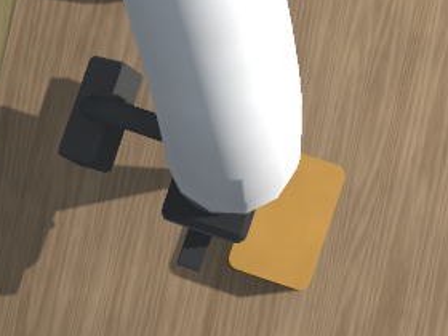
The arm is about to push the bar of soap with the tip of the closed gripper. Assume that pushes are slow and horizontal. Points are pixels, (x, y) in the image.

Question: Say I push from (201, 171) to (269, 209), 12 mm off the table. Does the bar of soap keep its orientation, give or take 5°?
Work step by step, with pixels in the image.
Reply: In the image, it goes mostly right.
The center of mass is at (285, 218).
The push's line passes through the center of mass.
Pushing right, through the center of mass, slides it with almost no turn.
Answer: Yes
